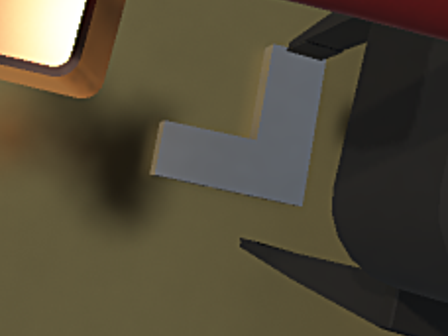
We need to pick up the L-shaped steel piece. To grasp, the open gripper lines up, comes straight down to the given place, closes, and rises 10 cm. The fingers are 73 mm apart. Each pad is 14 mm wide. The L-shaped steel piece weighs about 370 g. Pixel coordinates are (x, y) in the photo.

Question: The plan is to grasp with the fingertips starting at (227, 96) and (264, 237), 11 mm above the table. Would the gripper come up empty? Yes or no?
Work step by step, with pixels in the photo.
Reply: Way in: clear.
The fingers overlap it by 3 mm from their tips.
Width at the pads: 36 mm
Once gripped, the pads press on it about 10° from head-on.
Weight: about 370 g
Center of mass: (252, 137), 16 mm horizontally from the middle of where it's gripped
The pads can hold that.
Answer: No
